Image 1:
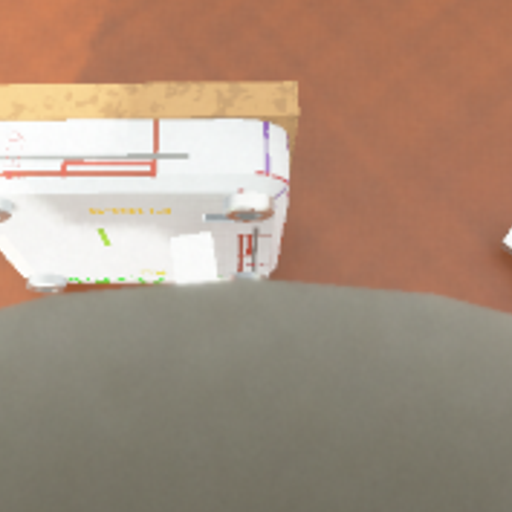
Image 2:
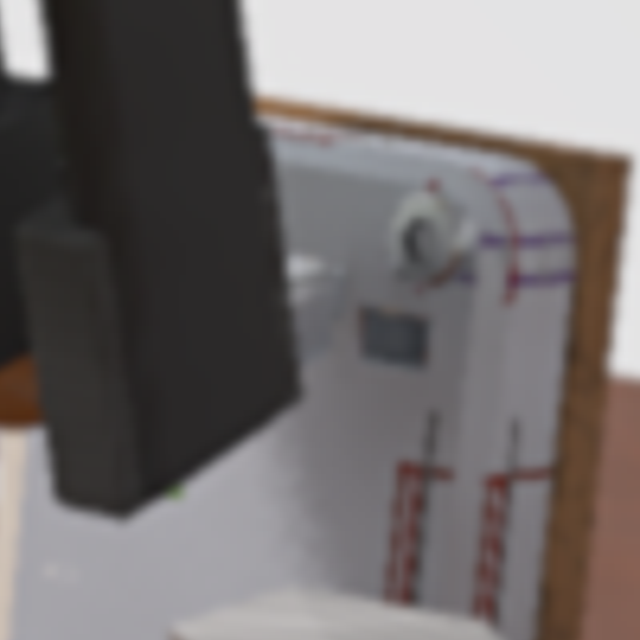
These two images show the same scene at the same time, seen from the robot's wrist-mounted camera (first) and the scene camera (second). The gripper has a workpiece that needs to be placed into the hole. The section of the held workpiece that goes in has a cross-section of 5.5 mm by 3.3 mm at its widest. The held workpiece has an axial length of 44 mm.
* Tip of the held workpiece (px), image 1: [190, 236]
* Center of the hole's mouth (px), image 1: [226, 217]
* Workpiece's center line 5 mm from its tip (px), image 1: [195, 273]
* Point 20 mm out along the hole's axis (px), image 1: [227, 365]
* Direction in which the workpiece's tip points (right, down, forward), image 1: [-0.15, -0.96, 0.25]
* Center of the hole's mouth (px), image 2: [392, 340]
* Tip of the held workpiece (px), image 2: [314, 286]
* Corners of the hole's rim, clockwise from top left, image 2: [363, 309], [428, 321], [422, 371], [358, 359]
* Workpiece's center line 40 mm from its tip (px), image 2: [27, 398]
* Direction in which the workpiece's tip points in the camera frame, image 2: [0.56, -0.26, 0.79]
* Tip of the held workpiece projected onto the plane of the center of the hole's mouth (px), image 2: [344, 284]
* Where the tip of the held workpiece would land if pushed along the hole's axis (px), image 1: [190, 211]
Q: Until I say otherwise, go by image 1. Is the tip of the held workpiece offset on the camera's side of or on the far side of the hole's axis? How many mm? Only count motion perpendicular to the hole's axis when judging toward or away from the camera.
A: Camera's side, 3 mm
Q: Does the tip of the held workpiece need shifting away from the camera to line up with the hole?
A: Yes
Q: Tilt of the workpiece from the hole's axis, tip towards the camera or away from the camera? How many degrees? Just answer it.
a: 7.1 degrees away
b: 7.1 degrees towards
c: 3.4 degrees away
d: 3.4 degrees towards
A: b
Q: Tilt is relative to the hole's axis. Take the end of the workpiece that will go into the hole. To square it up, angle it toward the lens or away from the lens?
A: Away from the lens
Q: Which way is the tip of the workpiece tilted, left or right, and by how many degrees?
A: Left, 8.5 degrees
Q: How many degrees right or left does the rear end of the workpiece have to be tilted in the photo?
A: 8.5° left.
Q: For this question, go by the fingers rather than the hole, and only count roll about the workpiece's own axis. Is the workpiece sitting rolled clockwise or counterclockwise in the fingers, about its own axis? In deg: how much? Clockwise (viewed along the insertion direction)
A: Clockwise, 0.5 degrees
